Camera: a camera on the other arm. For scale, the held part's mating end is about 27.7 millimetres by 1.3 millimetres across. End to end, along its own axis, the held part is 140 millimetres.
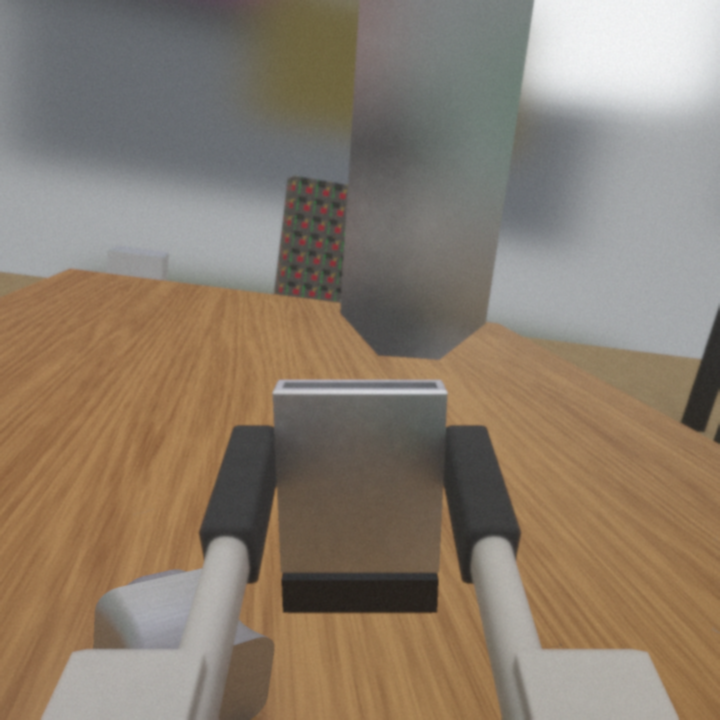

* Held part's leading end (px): (408,357)
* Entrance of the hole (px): (359,385)
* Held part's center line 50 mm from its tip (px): (439,72)
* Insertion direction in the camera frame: [0.00, 0.96, 0.28]
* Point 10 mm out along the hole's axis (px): (359,336)
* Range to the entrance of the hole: 11.2 cm
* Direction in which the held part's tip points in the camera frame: [-0.07, 0.94, 0.33]
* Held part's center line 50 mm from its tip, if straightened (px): (415,74)
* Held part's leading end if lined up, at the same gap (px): (359,356)
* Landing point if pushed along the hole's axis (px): (407,386)
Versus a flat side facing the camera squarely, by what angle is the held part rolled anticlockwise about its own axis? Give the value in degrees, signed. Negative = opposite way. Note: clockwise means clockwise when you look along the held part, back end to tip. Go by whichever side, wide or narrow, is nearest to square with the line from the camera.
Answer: +7
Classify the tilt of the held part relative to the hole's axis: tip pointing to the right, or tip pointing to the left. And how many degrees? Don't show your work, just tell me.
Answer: Left, 4°
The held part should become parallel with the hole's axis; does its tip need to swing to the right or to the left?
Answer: Right
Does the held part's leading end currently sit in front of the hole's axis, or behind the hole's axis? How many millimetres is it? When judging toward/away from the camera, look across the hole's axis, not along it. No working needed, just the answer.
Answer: 0 mm
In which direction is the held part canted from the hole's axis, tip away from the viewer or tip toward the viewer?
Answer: Away
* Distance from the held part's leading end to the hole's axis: 9 mm
